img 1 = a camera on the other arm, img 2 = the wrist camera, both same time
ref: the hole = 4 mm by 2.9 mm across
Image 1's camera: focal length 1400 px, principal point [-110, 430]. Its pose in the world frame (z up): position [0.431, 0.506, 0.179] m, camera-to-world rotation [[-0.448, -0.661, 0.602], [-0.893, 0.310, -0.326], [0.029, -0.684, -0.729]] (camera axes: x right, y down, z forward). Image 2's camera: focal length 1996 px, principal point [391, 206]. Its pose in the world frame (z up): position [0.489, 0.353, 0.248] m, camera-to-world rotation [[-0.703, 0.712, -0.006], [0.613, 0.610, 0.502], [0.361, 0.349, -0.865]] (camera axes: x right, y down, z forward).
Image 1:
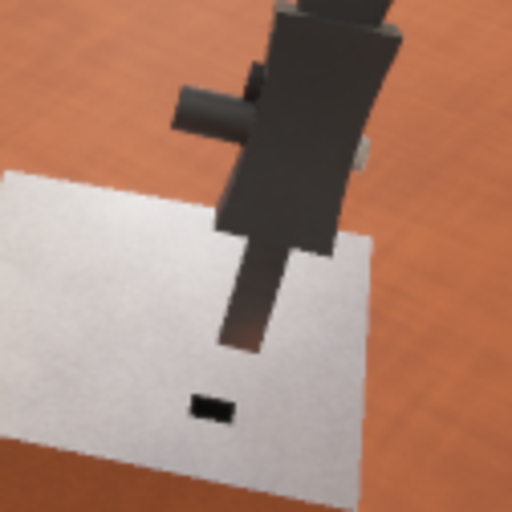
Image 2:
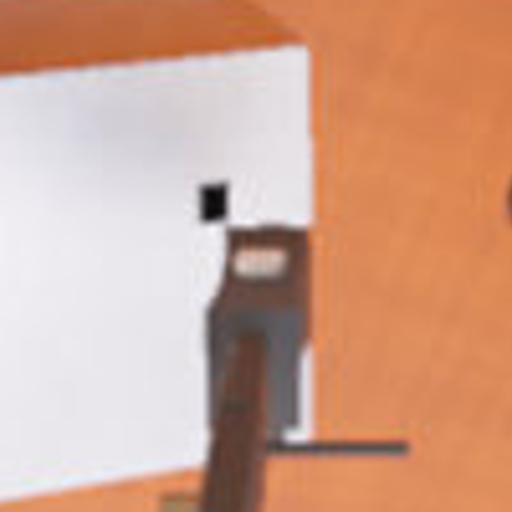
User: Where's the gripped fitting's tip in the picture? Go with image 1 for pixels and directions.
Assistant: [237, 344]
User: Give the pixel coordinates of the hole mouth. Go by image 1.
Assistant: [212, 409]
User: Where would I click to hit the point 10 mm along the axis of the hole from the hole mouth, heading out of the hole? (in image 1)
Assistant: [234, 331]
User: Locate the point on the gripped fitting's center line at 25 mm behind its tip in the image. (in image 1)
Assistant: [323, 62]
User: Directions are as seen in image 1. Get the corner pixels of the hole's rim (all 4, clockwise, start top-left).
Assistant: [192, 394], [235, 402], [232, 424], [189, 415]
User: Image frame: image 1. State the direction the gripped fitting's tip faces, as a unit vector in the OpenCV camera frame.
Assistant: [-0.17, 0.88, 0.45]
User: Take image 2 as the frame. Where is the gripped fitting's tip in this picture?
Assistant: [274, 238]
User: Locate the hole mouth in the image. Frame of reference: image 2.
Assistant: [214, 203]
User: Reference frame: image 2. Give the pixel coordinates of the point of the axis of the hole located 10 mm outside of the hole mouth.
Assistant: [246, 243]
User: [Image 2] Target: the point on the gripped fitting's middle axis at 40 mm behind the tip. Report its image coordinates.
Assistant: [242, 438]
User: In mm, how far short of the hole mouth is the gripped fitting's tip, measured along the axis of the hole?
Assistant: 10.7 mm
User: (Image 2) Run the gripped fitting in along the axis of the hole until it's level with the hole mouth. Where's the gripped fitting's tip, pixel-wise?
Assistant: [238, 196]
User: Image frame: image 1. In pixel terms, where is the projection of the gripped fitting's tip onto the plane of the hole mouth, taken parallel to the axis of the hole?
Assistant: [213, 427]
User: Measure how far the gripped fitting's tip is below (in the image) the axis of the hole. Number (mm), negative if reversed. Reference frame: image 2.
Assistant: -0.3
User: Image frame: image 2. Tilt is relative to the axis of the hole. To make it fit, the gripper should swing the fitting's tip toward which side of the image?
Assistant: Left
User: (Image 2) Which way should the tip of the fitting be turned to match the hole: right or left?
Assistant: Left
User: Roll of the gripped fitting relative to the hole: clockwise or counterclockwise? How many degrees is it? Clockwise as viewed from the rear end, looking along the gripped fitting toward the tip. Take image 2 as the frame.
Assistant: Can't tell exactly from this view: somewhere between 9.0 degrees clockwise and 22.0 degrees counterclockwise. I'd look again from closer, or from another side.
